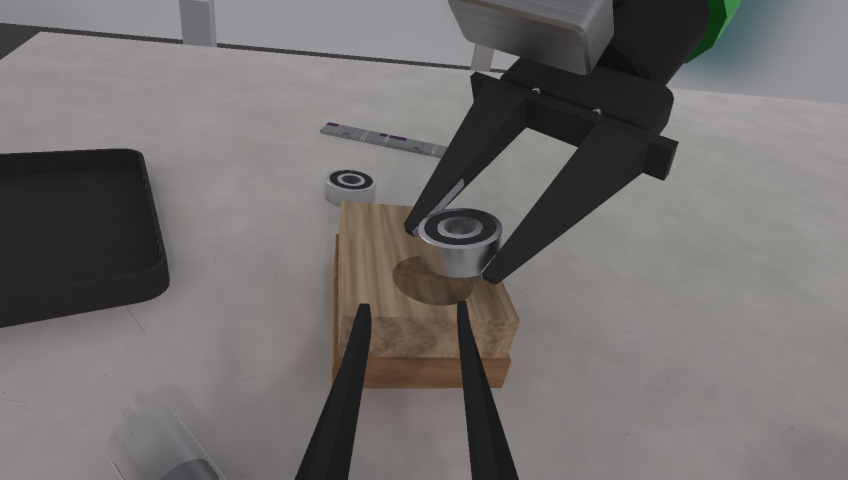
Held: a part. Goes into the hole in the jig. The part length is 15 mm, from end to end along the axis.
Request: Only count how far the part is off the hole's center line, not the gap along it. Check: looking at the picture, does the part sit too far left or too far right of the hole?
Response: Too far right
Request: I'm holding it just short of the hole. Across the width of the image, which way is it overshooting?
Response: To the right.
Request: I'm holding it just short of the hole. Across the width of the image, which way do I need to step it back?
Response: To the left.
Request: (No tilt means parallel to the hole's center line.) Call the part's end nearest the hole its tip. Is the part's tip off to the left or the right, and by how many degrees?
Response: The right, 12°
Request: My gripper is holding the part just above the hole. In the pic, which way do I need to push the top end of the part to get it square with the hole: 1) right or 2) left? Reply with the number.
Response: 1
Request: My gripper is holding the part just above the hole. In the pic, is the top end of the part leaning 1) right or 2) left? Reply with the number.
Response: 2
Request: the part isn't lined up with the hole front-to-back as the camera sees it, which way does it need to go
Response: forward, toward the camera
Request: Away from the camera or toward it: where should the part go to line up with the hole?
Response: Toward it
